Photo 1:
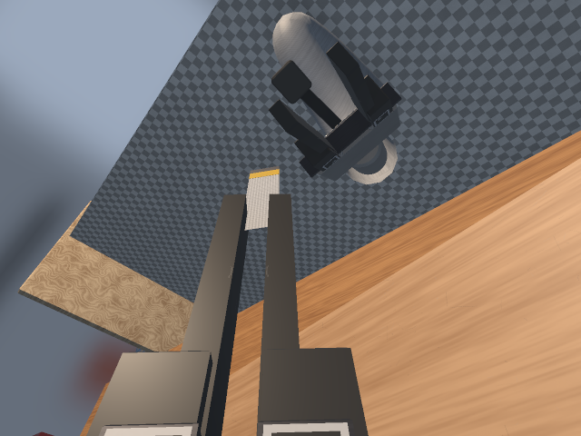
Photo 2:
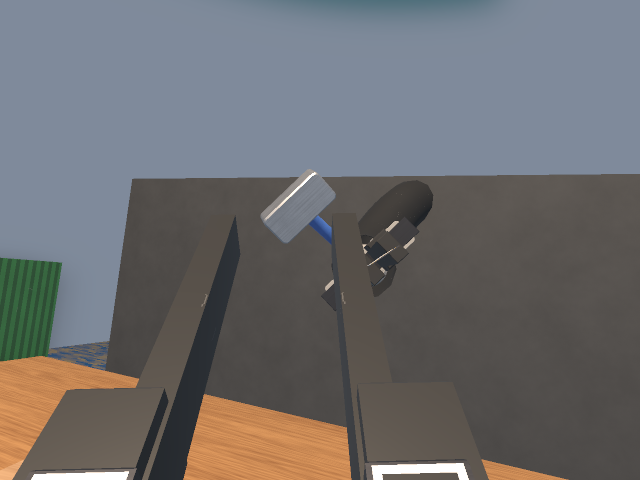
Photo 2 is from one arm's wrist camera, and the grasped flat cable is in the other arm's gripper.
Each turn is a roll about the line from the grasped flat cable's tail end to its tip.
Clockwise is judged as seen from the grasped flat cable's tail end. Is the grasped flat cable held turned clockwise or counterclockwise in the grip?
Counterclockwise
